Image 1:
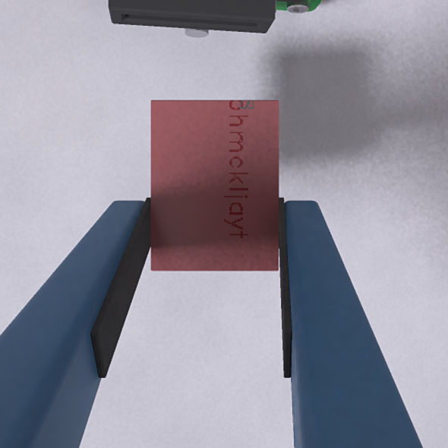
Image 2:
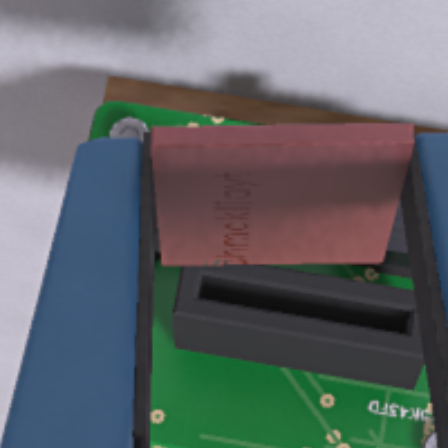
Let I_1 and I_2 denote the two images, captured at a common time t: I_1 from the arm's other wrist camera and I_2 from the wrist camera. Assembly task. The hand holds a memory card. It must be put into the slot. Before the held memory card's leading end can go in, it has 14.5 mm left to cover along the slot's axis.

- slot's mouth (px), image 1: (192, 22)
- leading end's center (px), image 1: (215, 100)
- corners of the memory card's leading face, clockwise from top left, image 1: (150, 99), (278, 99), (278, 102), (152, 102)
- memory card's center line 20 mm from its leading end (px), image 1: (215, 207)
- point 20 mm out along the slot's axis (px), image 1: (192, 129)
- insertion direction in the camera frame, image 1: [0.00, -1.00, -0.01]
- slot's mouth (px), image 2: (304, 303)
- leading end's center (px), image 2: (271, 255)
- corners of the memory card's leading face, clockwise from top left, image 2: (162, 248), (381, 245), (382, 263), (162, 266)
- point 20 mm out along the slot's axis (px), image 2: (312, 242)
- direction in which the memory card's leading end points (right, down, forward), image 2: [0.02, 0.36, 0.93]
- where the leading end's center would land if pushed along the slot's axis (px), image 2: (268, 298)
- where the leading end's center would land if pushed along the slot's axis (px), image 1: (215, 23)
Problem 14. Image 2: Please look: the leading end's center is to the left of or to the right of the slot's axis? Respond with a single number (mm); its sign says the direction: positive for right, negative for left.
-4.2
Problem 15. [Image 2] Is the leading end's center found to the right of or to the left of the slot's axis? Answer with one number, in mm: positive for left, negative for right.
+4.2
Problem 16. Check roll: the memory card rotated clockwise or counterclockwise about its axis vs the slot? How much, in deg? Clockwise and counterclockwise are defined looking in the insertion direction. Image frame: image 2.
11° counterclockwise
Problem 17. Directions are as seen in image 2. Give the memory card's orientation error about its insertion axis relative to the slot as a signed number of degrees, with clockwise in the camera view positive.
-11°
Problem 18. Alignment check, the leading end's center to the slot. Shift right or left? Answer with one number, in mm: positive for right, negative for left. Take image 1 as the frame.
-4.2
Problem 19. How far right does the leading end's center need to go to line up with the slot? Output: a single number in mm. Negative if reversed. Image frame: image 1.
-4.2
